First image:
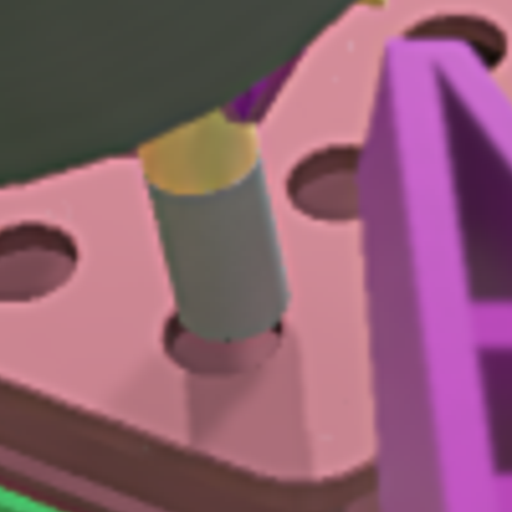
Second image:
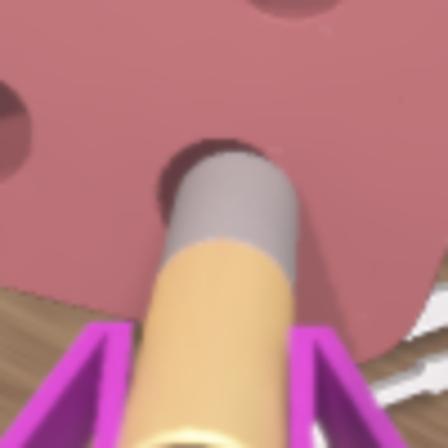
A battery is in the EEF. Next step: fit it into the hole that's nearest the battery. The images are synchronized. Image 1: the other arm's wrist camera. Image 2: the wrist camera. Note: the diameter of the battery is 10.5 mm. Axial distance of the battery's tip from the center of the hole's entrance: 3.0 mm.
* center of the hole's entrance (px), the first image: (221, 331)
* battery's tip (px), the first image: (234, 304)
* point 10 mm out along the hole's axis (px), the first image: (206, 249)
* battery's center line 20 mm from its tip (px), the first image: (195, 134)
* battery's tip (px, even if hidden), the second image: (236, 207)
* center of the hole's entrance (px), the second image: (220, 200)
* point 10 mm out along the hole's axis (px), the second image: (217, 249)
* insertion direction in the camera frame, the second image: [0.02, -0.39, 0.92]
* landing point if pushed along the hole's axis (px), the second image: (237, 194)
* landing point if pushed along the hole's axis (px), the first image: (238, 328)

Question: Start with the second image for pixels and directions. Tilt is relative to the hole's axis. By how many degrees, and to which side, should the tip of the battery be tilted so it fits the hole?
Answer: 2° to the left

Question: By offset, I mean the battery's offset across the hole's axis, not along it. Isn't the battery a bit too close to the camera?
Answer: Yes

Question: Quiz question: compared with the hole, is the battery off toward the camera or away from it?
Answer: Toward it
